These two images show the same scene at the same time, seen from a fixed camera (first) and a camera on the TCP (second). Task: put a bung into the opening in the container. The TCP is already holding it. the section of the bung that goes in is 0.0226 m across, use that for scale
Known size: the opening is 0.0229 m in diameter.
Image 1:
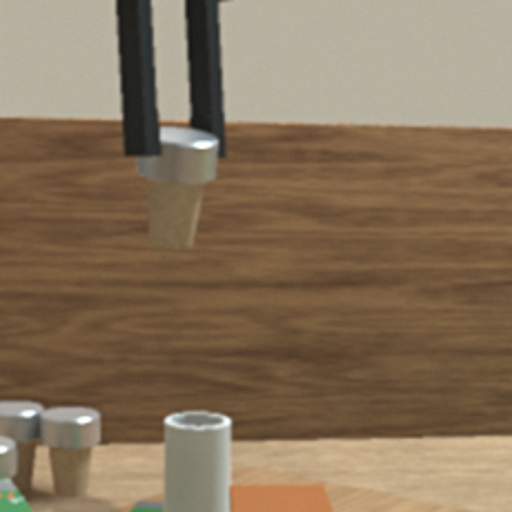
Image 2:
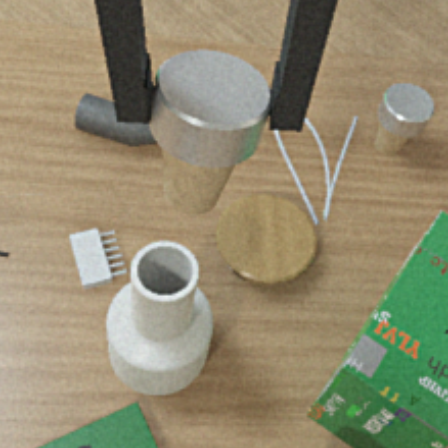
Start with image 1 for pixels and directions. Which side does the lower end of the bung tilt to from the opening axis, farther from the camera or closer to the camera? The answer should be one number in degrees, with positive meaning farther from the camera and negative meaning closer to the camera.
+8
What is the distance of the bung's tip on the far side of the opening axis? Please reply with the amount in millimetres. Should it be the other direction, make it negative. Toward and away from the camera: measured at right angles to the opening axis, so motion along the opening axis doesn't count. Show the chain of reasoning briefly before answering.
Image 1: lower end at (170, 243), opening at (197, 420)
Image 2: lower end at (191, 193), opening at (165, 270)
Let g be the gap along the axis, d the offset away from image 1's camera, and s the offset to the right in image 1
s ≈ -11.6 mm
In image 1 it looks 71.9 mm out along the axis: 0.97 g + 0.23 d = 71.9
In image 2 it looks 6.1 mm across the axis (right is positive): -0.77 d - 0.64 s = 6.1
Solving: g = 73.7 mm, d = 1.7 mm
Answer: +1.7
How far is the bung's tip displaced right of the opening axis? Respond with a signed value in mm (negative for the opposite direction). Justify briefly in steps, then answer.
Lower end at (170, 243), opening at (197, 420)
Gap along the axis ≈ 73.6 mm
Pushed straight in, it lands at (169, 419)
Its miss has a component of 28.0 px left
Scale that way ≈ 2.41 px/mm
Offset = 28.0 / 2.41 = 11.6 mm
Answer: -11.6
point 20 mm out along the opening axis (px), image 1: (198, 373)
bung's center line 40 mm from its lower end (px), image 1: (177, 145)
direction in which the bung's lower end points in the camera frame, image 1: [-0.11, 0.92, 0.37]
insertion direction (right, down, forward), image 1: [-0.03, 0.97, 0.24]
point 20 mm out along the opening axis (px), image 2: (167, 246)
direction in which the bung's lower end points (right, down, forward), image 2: [-0.22, 0.63, 0.74]
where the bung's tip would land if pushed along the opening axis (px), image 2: (178, 293)
